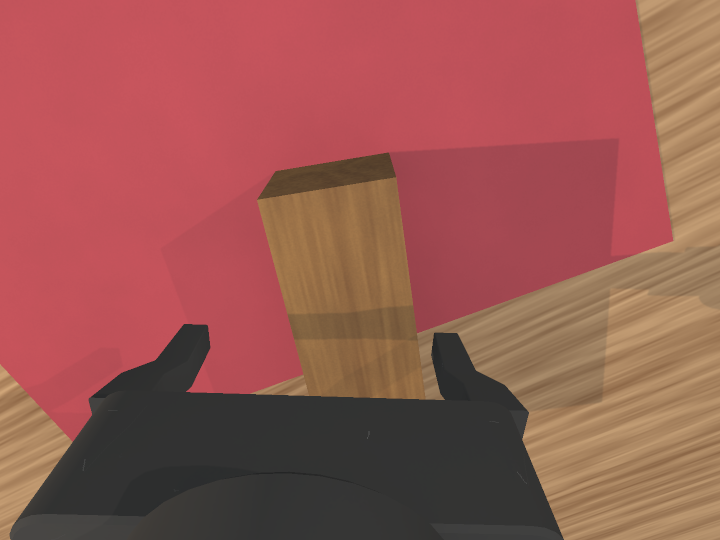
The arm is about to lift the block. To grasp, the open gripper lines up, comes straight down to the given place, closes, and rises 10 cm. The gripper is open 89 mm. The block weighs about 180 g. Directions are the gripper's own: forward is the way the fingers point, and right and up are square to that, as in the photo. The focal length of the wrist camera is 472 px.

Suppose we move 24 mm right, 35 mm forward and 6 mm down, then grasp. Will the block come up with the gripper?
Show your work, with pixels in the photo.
Open fingertips: (282, 308) and (470, 315)
Their height above the table: 13 mm
Way in: clear.
The fingers overlap it by 29 mm from their tips.
Width at the pads: 52 mm
Once gripped, the pads press on it about 10° from head-on.
Weight: about 180 g
Center of mass: (357, 321), 1 mm horizontally from the middle of where it's gripped
The pads can hold that.
Answer: Yes.
